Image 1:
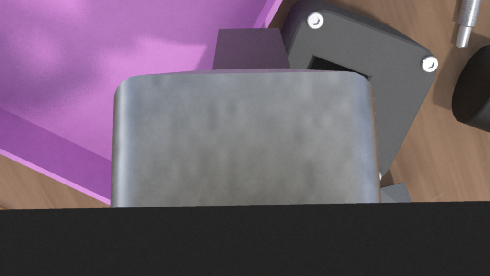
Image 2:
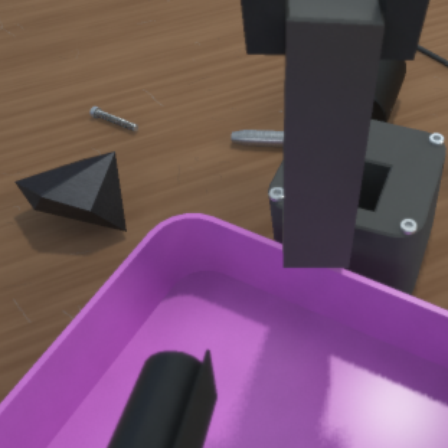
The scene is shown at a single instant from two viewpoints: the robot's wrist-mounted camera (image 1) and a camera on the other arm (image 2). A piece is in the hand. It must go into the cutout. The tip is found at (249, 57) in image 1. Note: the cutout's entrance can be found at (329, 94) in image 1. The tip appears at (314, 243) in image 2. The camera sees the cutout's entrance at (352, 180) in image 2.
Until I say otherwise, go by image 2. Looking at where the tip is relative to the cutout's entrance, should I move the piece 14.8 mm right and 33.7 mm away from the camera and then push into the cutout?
Not yet. Tilt the piece's rear end 4° left, pivoting on its tip. Roll it 21° clockwise, as seen from its rear end. Then make that move, and push it straight in.
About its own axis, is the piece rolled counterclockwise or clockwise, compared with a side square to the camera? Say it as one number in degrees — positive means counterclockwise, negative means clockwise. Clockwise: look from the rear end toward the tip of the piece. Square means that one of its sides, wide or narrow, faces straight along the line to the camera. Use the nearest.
5
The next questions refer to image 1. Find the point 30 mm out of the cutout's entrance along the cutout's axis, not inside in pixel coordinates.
(340, 116)
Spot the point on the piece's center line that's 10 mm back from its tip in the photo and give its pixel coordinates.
(249, 64)
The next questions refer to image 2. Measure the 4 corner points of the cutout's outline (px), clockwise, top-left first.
(332, 152), (390, 165), (374, 210), (313, 195)
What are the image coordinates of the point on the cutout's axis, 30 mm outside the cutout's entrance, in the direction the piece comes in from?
(354, 124)
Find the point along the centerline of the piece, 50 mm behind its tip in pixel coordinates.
(322, 143)
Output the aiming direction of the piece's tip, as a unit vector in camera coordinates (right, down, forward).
[-0.11, 0.63, 0.77]
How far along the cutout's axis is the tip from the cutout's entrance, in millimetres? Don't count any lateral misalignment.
2.4 mm
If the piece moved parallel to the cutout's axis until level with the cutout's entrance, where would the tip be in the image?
(314, 247)
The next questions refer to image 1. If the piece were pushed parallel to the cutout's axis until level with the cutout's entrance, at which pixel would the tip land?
(249, 55)
